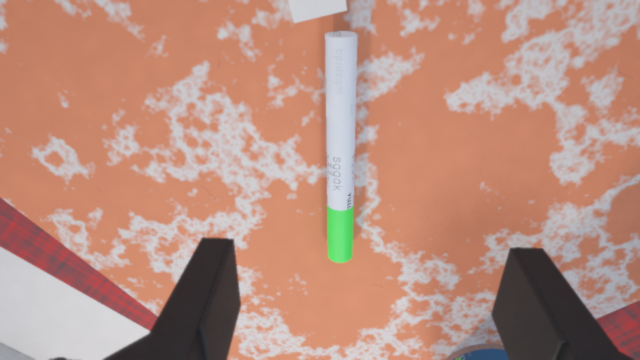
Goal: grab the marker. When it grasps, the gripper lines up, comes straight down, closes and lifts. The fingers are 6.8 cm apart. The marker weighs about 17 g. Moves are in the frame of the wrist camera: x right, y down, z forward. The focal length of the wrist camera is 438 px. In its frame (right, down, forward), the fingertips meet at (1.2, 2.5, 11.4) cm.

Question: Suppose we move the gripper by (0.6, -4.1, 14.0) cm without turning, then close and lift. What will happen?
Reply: It's held firmly, and lifts cleanly.

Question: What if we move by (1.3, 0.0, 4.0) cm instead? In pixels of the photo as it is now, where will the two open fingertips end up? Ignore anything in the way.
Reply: (295, 249) and (489, 255)

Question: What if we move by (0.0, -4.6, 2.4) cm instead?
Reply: (252, 110) and (468, 115)

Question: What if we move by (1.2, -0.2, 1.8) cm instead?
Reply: (288, 255) and (514, 262)

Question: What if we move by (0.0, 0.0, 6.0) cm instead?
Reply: (266, 241) and (437, 246)

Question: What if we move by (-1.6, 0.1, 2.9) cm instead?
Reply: (207, 256) and (414, 263)
